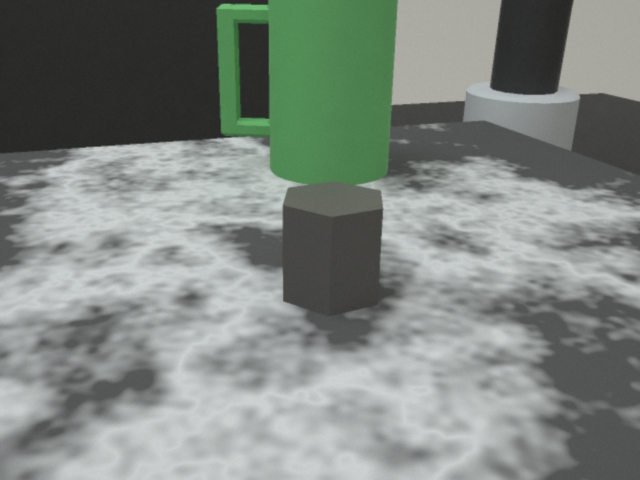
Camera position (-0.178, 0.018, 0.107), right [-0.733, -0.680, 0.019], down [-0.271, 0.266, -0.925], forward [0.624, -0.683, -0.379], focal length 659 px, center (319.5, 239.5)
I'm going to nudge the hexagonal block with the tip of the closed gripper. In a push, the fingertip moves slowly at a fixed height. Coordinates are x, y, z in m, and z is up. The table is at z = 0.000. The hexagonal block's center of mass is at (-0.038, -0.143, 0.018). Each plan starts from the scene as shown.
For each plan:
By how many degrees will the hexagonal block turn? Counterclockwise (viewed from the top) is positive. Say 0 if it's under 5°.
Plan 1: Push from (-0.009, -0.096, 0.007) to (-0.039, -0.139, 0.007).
43
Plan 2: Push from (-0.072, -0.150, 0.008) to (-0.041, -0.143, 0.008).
0
